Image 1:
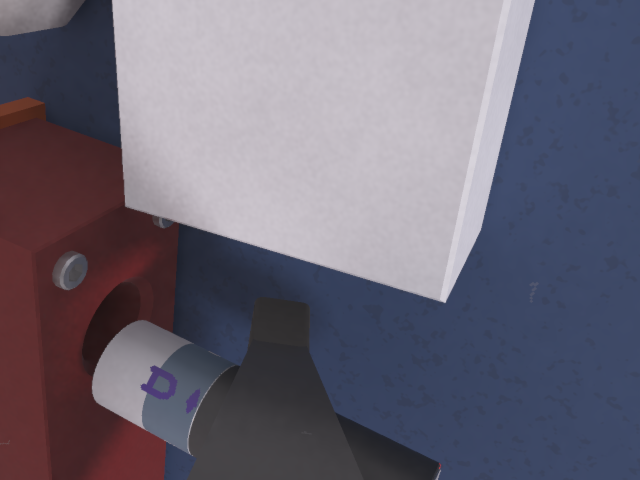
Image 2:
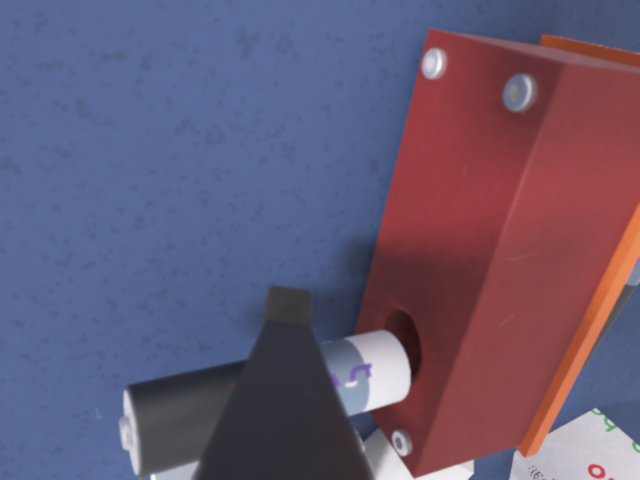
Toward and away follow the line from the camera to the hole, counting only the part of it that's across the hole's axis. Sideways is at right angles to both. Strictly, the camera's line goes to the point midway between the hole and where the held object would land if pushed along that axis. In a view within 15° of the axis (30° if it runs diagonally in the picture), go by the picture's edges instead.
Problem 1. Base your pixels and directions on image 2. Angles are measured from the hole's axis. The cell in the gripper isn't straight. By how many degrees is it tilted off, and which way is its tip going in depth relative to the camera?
2°, tip away from the camera
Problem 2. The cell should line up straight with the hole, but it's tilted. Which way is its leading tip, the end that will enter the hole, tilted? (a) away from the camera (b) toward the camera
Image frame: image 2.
a
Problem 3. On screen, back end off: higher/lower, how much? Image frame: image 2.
Lower, 3°
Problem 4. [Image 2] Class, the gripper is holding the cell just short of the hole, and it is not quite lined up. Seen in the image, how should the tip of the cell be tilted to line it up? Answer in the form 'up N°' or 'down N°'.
down 3°
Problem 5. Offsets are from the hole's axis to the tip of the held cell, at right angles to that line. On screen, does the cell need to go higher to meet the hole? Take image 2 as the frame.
Yes
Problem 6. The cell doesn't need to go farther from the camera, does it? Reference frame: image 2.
Yes, it does.
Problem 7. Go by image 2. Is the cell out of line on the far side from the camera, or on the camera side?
On the camera side, 4.5 mm.
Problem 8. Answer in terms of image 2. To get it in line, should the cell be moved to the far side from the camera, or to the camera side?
To the far side from the camera, 4.5 mm.
